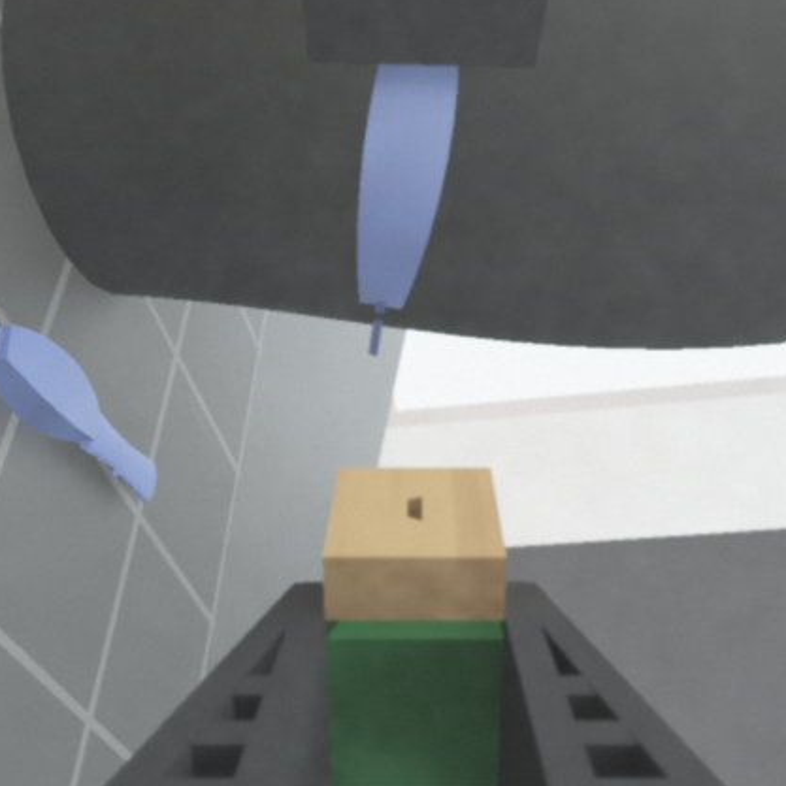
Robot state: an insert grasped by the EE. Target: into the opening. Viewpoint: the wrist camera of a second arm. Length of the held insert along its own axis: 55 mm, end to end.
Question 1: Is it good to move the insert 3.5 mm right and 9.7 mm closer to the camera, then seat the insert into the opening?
No. Swing the insert's tail end 10° left and 18° closer to the camera, pivoting on its leading end. Twist it 2° clockwise, as seen from its tail end. Then make that move, and slide it straight in.

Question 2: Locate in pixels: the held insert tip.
[372, 355]

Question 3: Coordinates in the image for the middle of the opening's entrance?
[414, 508]

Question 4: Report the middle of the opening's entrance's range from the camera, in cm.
8.5 cm

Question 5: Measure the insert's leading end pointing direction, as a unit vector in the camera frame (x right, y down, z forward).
[-0.16, 0.98, 0.11]
